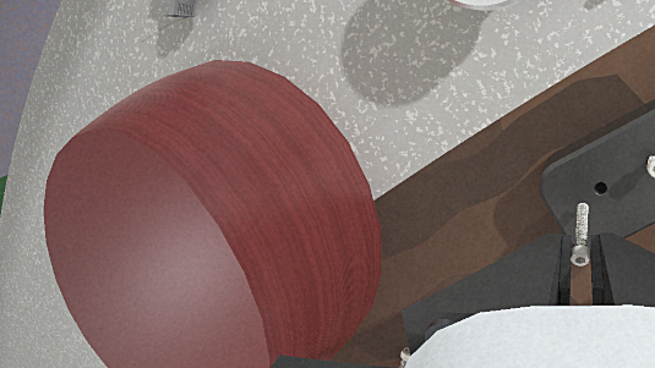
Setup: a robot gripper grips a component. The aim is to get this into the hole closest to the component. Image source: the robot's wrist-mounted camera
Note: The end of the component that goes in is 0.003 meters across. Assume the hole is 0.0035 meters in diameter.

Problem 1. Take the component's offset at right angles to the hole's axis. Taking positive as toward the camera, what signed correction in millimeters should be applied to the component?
+3.8 mm
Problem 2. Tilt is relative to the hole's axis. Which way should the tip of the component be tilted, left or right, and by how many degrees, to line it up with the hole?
Left, 3.8 degrees
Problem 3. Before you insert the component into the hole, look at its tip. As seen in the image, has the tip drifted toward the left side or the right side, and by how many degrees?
The right side, 3.8 degrees
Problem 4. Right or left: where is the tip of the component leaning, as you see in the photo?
right
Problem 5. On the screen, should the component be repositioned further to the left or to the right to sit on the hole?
It should be repositioned further to the right.
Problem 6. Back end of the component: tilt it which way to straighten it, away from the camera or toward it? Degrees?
Toward the camera, 20.3°
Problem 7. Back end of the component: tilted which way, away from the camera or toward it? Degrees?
Away from the camera, 20.3°
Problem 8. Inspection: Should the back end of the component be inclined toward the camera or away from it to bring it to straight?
The back end should be inclined 20.3° toward the camera.
